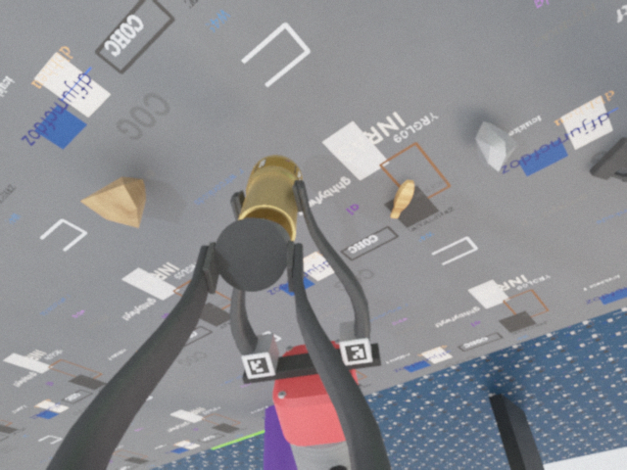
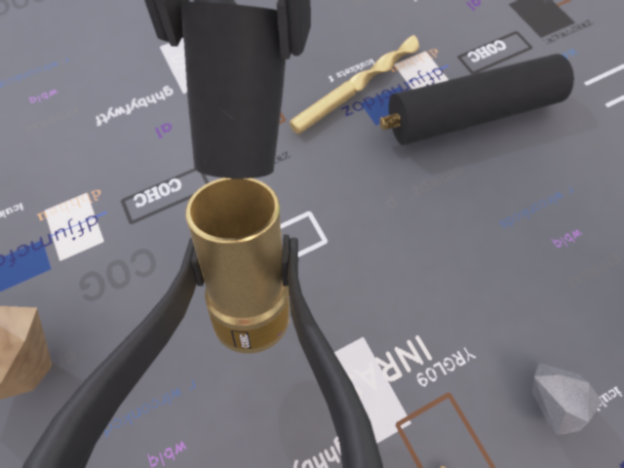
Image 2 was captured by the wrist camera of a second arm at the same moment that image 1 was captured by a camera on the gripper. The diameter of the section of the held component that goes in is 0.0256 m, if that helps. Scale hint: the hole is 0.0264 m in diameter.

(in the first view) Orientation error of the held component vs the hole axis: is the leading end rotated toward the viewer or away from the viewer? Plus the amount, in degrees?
away, 25.2 degrees
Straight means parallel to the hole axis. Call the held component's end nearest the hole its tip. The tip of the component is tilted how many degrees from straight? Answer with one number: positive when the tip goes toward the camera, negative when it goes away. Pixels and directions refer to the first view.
-25.2°
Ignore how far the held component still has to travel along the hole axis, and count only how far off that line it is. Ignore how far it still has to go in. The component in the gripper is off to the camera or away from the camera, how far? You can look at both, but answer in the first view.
To the camera, 1.9 mm.
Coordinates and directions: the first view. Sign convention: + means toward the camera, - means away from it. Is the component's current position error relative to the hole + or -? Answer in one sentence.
The error is +.
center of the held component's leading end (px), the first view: (266, 245)
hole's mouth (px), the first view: (265, 232)
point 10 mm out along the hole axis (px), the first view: (263, 243)
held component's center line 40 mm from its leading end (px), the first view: (251, 254)
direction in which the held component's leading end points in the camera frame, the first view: [0.03, -0.06, 1.00]
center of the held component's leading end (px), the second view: (234, 167)
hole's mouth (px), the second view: (232, 206)
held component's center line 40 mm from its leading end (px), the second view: (236, 14)
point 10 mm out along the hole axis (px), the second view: (228, 182)
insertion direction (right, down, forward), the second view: [-0.02, 0.66, 0.75]
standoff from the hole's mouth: 14.8 mm
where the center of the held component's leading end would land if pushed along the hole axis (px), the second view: (240, 204)
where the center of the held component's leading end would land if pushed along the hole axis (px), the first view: (269, 230)
